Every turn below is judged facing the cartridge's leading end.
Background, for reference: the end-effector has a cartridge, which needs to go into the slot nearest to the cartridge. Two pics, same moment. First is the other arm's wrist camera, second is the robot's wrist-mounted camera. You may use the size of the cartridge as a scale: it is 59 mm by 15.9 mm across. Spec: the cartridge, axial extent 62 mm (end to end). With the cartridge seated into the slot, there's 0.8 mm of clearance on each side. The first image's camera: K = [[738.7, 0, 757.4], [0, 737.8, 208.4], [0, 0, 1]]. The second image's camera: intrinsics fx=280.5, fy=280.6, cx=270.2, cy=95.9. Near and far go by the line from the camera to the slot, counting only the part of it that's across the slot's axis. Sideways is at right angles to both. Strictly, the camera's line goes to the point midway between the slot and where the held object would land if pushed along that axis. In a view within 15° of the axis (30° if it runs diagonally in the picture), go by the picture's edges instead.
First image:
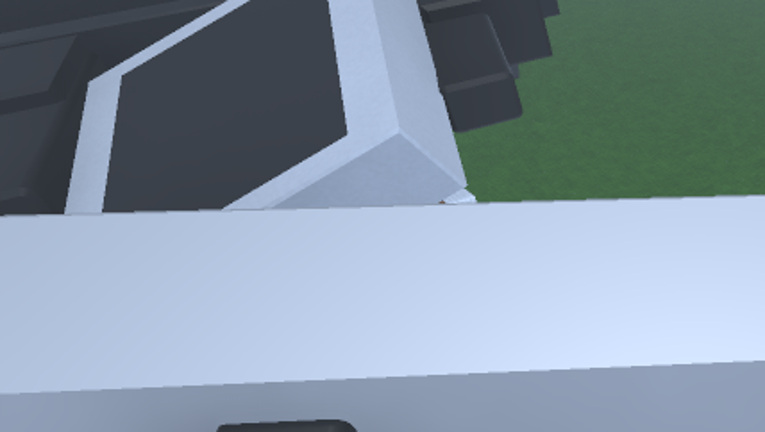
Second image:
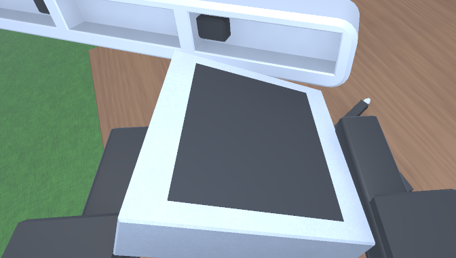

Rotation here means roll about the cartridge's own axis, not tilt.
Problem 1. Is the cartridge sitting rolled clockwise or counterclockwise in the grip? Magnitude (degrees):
Counterclockwise, 20.9°
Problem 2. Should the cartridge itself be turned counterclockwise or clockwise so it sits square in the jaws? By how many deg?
Clockwise, 20.9°
